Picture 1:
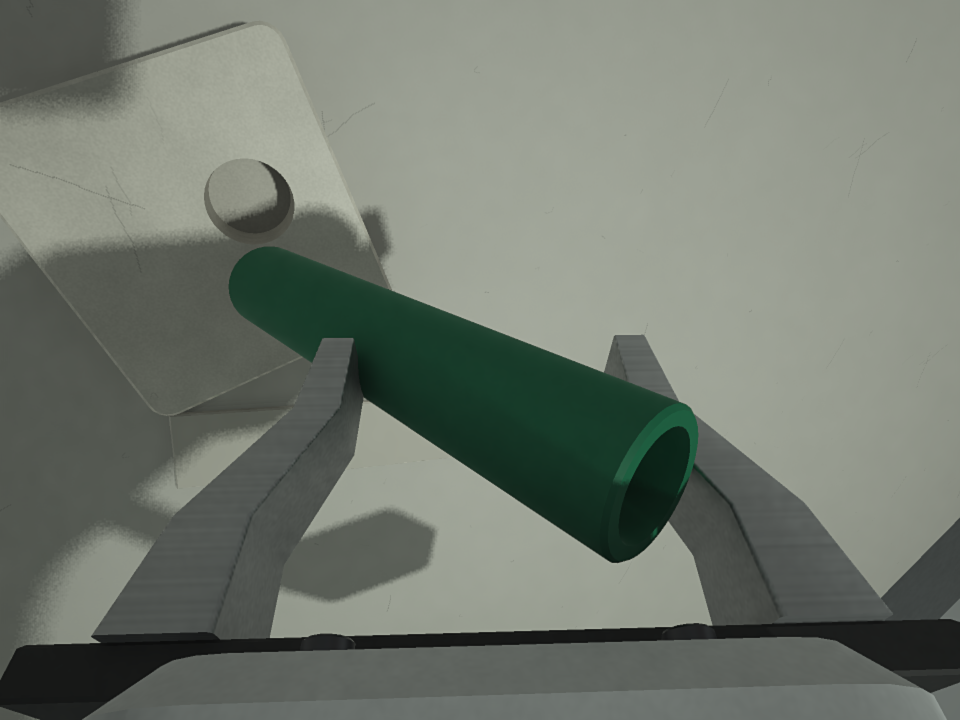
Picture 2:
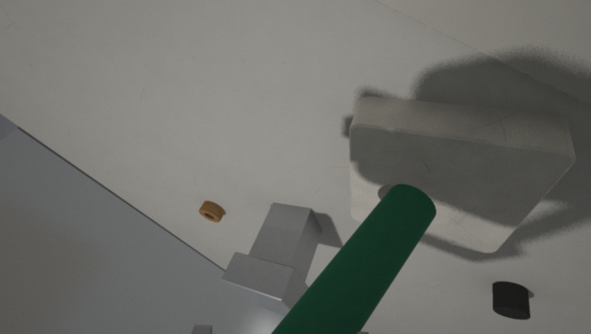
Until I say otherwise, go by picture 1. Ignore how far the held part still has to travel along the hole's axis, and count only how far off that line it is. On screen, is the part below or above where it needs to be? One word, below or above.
below
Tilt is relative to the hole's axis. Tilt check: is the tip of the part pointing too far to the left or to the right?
left
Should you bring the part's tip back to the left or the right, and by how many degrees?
The right, 21°
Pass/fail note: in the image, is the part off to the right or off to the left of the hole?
Off to the right
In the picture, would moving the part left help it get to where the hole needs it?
Yes
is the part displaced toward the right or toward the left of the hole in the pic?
toward the right
